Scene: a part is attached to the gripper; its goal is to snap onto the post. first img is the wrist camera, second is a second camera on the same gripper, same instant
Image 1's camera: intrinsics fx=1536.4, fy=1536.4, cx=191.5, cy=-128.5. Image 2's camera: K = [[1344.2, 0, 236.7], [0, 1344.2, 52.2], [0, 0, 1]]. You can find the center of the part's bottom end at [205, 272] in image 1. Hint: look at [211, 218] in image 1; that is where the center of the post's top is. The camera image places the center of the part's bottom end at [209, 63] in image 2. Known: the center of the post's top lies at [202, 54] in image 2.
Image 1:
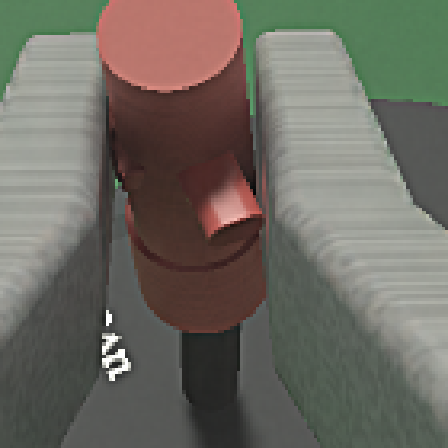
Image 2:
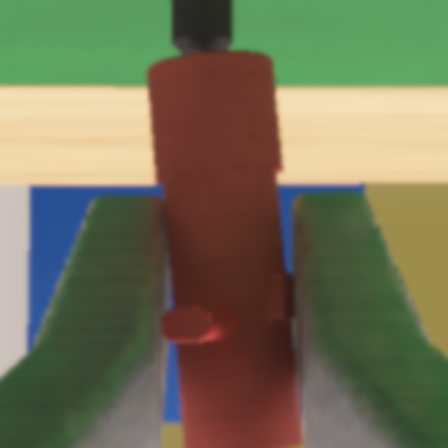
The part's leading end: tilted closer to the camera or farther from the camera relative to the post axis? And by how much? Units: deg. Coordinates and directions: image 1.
1° closer
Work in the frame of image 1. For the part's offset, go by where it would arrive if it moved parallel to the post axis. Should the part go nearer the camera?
No
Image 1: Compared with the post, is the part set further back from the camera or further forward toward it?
Further forward
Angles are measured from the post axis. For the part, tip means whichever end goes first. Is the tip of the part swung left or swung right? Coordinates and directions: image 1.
It's swung right.
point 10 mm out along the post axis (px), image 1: [212, 158]
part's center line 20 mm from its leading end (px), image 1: [185, 140]
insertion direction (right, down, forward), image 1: [0.00, 0.68, 0.73]
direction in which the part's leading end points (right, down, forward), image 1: [0.08, 0.69, 0.72]
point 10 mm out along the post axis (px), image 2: [203, 158]
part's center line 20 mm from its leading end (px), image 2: [229, 286]
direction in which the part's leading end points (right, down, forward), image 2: [-0.09, -0.98, 0.20]
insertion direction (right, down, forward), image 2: [-0.02, -0.98, 0.22]
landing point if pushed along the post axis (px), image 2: [209, 39]
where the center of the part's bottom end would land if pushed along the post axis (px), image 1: [205, 285]
